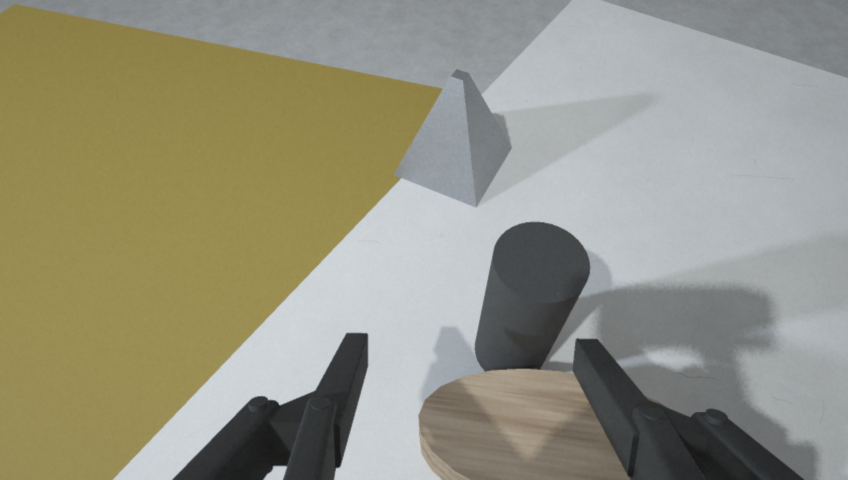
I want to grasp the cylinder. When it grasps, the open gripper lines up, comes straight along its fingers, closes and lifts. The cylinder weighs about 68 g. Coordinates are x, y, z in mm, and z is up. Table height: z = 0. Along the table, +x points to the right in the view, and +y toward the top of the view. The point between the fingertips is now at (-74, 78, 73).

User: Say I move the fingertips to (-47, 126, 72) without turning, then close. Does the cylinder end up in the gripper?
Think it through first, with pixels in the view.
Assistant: Open fingertips: (446, 235) and (621, 238)
Their height above the table: 72 mm
Way in: clear.
The fingers overlap it by 21 mm from their tips.
Width at the pads: 34 mm
Once gripped, the pads press on it head-on.
Weight: about 68 g
Center of mass: (522, 311)
The pads can hold that.
Answer: Yes.

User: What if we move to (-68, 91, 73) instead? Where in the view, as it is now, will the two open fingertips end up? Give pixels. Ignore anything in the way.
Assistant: (390, 314) and (586, 319)

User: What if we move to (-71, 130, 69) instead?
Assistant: (387, 231) and (557, 234)

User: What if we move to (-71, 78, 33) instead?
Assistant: (387, 389) and (557, 394)

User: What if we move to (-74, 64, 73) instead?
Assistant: (365, 393) and (582, 400)

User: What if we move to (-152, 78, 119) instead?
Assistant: (51, 281) and (313, 288)

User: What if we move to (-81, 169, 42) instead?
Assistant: (373, 200) and (511, 202)
